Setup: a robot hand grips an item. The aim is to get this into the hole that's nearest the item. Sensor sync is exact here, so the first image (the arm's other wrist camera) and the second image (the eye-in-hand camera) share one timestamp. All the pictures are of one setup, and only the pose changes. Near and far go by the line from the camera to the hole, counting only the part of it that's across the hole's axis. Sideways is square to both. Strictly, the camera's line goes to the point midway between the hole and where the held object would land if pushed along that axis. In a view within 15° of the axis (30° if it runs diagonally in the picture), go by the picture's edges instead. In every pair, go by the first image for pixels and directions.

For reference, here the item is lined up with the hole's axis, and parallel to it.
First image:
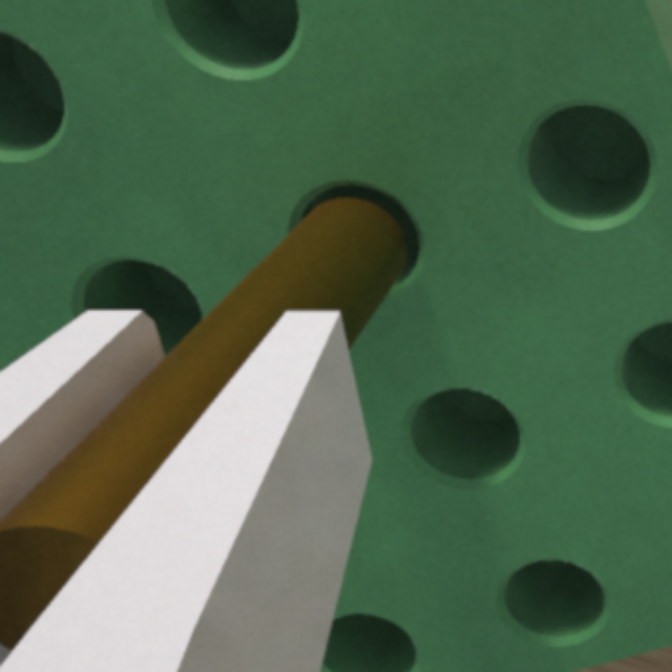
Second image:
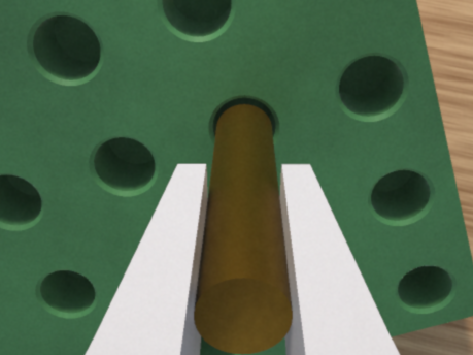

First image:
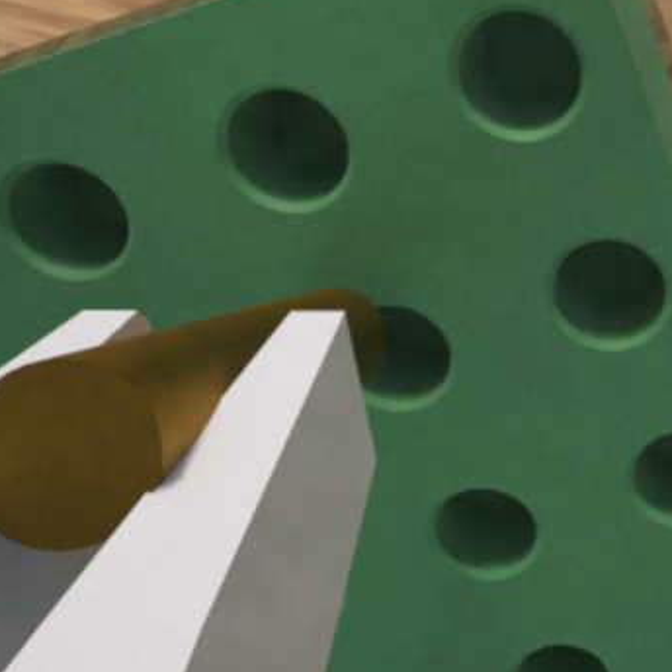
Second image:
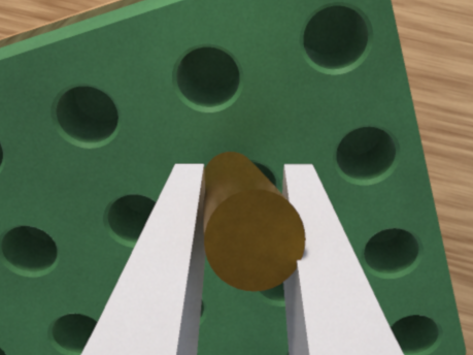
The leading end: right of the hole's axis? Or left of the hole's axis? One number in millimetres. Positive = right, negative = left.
-8

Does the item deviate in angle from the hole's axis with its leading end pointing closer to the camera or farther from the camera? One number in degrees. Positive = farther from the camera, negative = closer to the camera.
20

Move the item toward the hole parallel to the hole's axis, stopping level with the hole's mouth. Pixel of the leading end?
(353, 313)

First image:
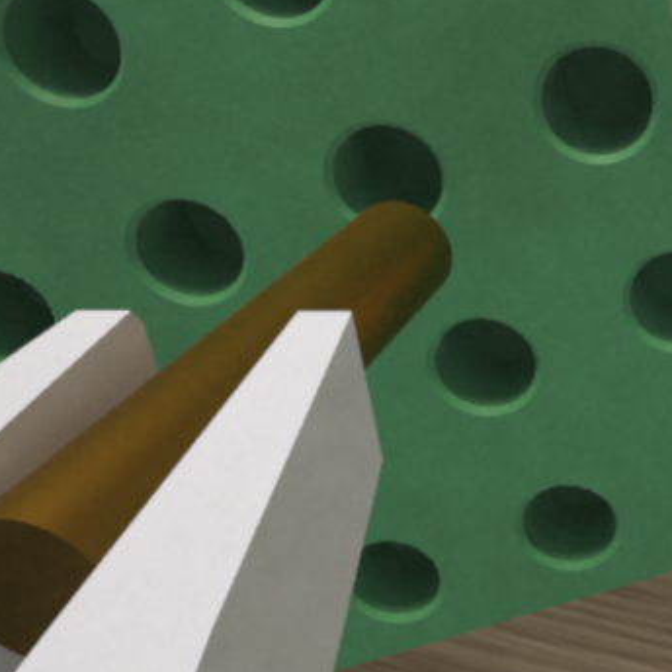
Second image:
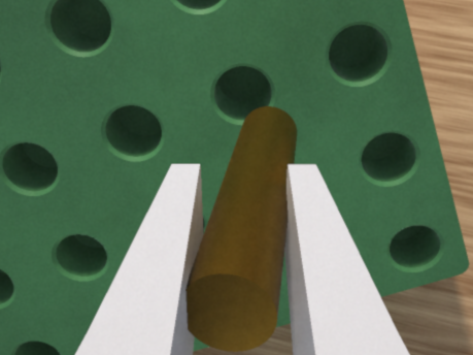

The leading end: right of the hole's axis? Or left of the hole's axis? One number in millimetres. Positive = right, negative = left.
6

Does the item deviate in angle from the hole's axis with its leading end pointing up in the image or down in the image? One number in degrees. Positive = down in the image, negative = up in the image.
-1

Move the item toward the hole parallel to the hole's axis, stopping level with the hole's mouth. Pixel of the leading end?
(435, 207)

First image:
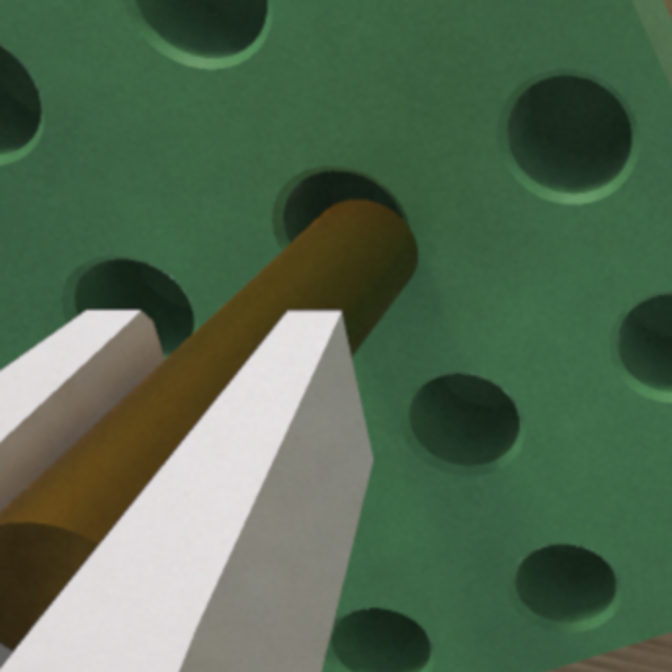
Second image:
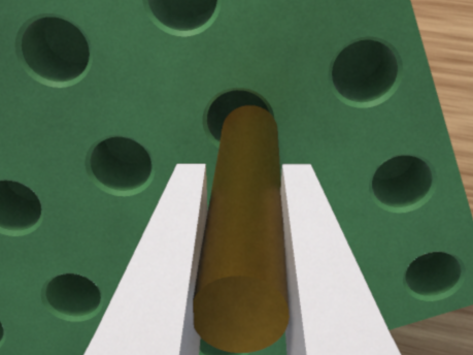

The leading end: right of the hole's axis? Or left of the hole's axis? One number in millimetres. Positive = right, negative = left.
4

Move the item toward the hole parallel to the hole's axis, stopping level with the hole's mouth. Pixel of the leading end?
(366, 247)
